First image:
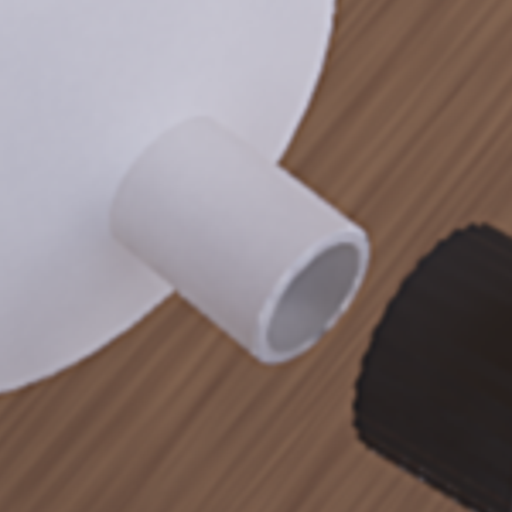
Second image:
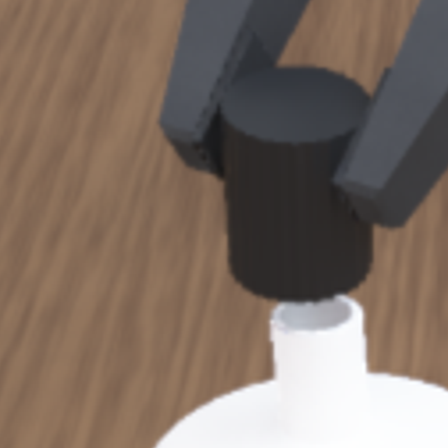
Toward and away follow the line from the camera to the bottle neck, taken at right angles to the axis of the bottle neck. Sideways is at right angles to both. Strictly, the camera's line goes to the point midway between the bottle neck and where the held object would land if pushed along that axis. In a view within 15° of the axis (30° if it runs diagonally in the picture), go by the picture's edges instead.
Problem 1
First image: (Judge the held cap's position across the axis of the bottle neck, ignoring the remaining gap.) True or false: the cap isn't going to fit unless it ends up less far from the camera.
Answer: True

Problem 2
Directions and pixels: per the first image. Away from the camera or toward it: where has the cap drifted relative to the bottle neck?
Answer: Away from it

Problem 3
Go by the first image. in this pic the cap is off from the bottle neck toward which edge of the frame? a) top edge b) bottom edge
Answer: a

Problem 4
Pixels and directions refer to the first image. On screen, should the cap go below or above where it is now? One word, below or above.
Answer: below

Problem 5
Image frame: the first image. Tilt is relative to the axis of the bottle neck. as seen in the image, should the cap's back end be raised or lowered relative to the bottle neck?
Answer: it should be lowered.
